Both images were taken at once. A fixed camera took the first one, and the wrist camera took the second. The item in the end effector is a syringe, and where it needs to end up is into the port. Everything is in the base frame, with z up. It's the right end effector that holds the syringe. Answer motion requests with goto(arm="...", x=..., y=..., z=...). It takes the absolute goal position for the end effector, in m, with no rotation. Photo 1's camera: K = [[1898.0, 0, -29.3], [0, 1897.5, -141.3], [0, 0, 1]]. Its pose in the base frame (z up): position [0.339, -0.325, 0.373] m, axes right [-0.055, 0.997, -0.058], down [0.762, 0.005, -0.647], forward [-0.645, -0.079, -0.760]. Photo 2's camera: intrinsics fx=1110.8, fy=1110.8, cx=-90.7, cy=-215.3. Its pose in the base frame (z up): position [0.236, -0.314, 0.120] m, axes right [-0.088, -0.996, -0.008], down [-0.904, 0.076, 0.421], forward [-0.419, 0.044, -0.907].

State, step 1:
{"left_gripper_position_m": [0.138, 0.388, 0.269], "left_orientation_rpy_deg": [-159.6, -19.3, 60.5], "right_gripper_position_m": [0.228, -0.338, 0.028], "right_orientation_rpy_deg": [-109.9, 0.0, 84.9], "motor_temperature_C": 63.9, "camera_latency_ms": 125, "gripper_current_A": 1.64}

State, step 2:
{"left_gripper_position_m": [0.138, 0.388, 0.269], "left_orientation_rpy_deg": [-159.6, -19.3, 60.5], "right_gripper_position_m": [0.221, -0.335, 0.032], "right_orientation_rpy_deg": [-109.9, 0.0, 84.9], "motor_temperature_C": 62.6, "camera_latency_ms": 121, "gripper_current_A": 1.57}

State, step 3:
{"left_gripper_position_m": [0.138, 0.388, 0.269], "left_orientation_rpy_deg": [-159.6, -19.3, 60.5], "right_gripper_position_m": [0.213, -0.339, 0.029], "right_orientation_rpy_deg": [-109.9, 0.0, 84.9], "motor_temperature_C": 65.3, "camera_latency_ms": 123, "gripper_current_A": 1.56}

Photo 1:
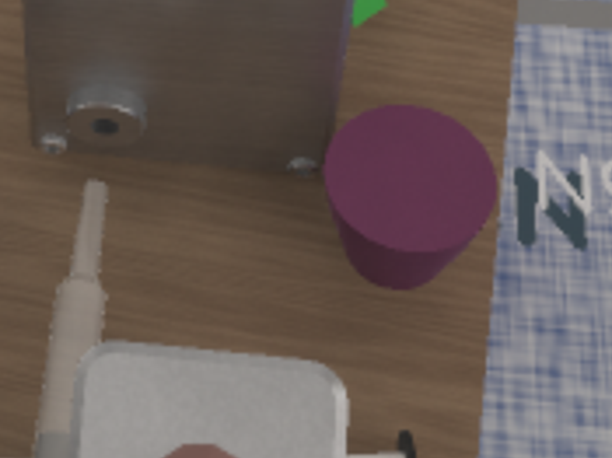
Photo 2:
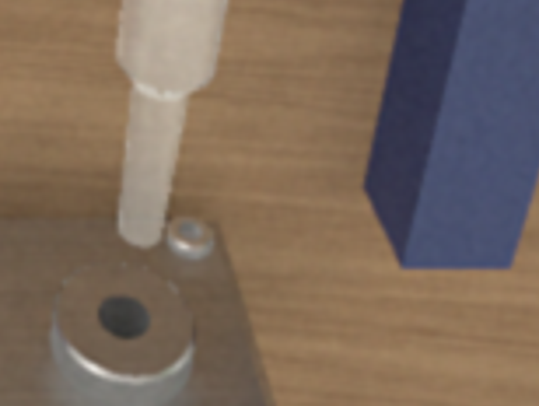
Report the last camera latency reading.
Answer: 123 ms
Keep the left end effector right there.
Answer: goto(arm="left", x=0.138, y=0.388, z=0.269)
